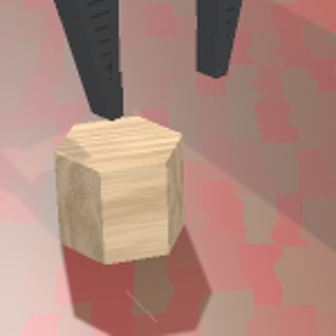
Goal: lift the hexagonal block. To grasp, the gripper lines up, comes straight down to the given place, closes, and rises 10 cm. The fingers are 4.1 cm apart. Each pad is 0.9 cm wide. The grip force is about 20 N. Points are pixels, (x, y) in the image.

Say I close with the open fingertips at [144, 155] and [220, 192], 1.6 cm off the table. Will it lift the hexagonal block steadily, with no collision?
No
